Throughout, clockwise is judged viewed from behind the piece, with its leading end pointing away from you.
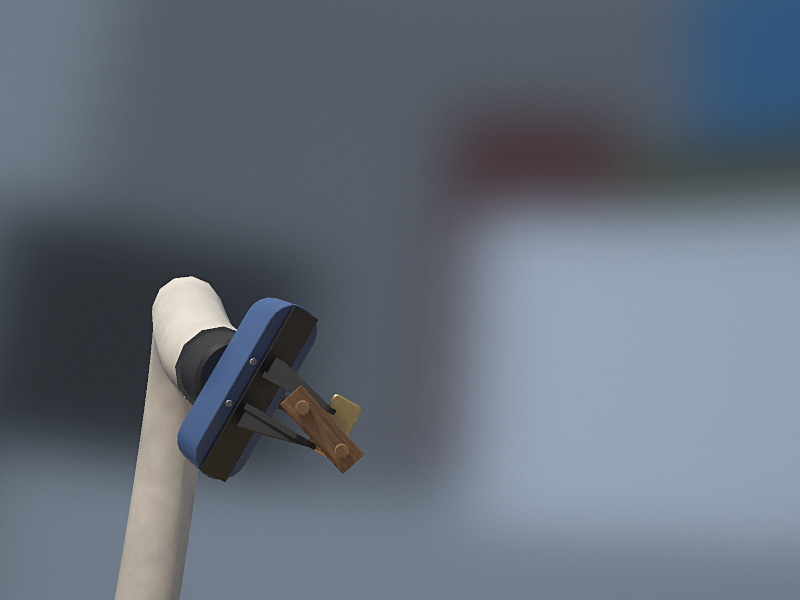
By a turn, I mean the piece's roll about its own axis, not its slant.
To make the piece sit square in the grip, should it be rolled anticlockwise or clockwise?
Clockwise
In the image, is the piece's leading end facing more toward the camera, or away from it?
Toward
